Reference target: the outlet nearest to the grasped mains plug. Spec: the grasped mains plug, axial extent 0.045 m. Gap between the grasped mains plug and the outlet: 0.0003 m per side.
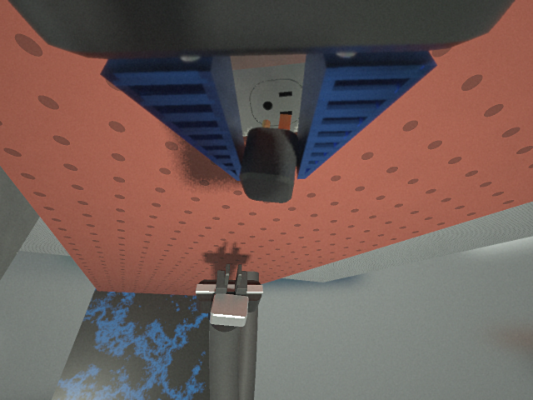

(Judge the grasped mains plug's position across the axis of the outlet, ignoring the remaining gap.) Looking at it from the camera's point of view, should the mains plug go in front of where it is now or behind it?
front

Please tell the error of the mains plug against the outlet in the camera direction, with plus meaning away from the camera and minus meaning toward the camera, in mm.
+1.9 mm

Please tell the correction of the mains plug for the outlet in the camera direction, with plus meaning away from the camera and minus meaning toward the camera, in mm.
-1.9 mm

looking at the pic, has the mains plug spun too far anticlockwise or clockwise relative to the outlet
clockwise

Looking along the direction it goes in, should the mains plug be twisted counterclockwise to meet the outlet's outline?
Yes.

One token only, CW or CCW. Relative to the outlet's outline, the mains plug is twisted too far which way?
CW

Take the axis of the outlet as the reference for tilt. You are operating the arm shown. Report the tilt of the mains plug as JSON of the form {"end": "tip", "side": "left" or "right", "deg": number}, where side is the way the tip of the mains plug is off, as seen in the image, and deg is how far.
{"end": "tip", "side": "right", "deg": 8}

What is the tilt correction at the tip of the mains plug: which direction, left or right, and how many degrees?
Left, 8°

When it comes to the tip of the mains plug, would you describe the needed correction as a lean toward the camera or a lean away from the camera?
Away

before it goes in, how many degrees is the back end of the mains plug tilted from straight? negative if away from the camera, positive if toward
-10°

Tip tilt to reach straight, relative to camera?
10° away from the camera.
